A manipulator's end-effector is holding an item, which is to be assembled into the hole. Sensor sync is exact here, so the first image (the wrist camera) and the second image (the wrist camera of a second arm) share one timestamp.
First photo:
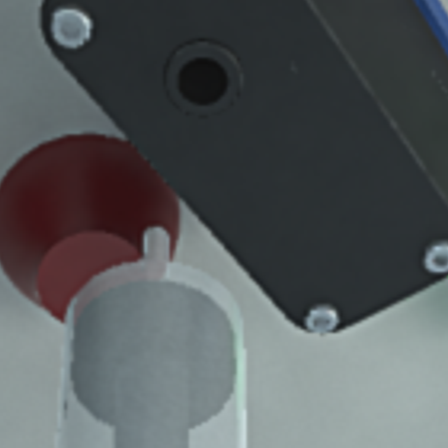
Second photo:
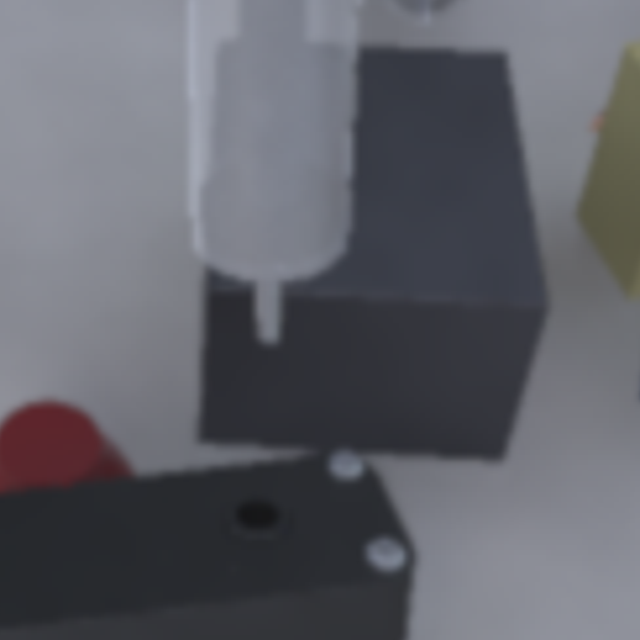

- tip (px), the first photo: (156, 237)
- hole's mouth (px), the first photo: (202, 81)
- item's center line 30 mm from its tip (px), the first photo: (152, 405)
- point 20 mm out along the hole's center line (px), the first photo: (195, 172)
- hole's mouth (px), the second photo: (257, 514)
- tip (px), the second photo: (268, 335)
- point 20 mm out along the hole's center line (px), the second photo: (261, 415)
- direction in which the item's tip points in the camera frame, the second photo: [0.06, 0.79, 0.60]
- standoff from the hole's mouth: 31.8 mm
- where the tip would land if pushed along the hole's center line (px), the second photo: (262, 496)
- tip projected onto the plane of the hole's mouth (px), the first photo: (171, 88)
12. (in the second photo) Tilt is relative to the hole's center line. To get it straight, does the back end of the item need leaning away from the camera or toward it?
Away from the camera
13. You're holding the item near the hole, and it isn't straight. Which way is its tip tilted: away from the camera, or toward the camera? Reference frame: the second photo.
away
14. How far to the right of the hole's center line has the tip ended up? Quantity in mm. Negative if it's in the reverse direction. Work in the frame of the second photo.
0.7
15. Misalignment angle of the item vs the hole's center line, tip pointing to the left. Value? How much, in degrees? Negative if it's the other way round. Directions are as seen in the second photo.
-1
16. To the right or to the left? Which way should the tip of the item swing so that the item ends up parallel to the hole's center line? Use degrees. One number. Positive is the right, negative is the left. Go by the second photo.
-1
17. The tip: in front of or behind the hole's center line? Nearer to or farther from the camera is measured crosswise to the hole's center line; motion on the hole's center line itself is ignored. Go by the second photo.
behind
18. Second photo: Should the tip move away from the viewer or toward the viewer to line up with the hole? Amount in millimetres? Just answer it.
toward, 4.7 mm
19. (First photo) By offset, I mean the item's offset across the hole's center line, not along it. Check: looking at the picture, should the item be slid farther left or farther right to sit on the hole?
Farther right
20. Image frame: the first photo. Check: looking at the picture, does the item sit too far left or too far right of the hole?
Too far left
